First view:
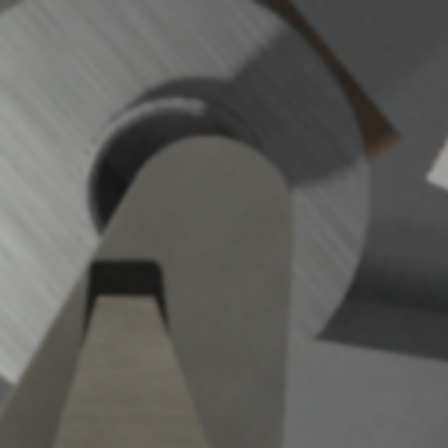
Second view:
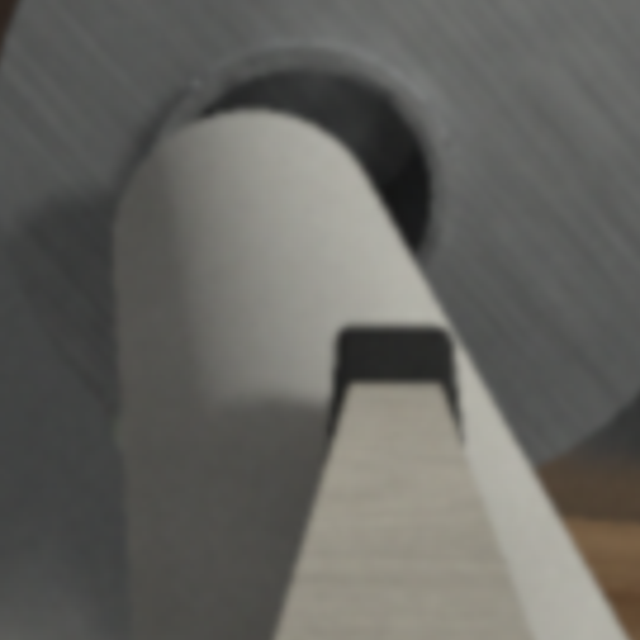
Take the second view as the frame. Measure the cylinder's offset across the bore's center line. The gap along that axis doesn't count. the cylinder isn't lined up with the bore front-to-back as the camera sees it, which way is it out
back, away from the camera

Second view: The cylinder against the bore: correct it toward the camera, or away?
toward the camera

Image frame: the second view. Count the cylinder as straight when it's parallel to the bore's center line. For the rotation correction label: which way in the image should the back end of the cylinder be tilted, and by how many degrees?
Left, 10°

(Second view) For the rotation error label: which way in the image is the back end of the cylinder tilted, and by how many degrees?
Right, 10°

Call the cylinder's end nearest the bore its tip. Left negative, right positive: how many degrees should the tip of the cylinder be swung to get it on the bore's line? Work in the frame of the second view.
10°

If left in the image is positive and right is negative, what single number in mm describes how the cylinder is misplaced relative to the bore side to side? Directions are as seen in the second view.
+5 mm

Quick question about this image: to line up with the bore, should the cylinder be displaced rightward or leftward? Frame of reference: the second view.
It should be displaced rightward.
